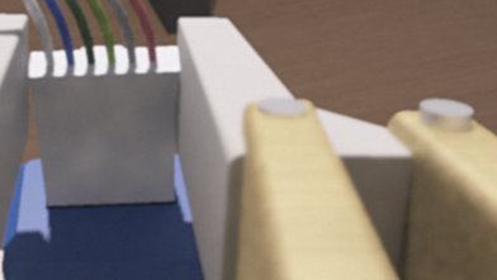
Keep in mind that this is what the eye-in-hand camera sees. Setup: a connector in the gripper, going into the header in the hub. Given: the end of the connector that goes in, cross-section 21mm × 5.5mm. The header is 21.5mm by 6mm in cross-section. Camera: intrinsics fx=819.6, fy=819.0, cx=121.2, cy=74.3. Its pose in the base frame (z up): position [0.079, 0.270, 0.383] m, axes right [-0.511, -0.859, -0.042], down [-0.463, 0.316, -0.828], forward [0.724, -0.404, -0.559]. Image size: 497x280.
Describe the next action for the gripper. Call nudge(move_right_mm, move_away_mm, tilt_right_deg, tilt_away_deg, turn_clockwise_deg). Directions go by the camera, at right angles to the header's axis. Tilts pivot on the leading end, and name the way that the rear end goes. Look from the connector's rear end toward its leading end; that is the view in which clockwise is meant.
nudge(0.0, -0.1, 0, 0, 0)
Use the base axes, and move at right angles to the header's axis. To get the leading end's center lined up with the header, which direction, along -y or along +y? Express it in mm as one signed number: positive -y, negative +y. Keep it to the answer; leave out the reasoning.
0.0
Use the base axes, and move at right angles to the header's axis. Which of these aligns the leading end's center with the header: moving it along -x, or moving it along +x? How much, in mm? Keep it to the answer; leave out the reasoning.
-x, 0.1 mm
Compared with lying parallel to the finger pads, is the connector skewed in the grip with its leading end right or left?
right
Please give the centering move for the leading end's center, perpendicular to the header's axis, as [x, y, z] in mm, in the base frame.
[-0.1, 0.0, 0.0]
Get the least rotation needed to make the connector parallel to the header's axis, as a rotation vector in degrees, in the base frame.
[0, 0, 0]
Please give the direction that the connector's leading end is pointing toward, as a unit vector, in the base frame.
[0.04, -0.02, -1.00]
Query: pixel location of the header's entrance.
(110, 193)
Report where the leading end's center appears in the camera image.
(110, 192)
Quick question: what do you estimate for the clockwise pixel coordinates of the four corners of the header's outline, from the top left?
(47, 183), (174, 178), (176, 204), (45, 209)
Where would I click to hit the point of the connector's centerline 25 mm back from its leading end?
(102, 71)
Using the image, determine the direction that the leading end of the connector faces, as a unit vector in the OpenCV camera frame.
[0.04, 0.80, 0.59]
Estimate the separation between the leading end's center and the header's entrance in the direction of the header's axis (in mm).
0.2 mm
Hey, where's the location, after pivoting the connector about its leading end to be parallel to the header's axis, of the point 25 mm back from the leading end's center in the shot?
(103, 71)
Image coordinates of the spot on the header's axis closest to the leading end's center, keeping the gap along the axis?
(110, 192)
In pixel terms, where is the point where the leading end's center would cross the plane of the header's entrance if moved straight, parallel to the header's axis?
(110, 193)
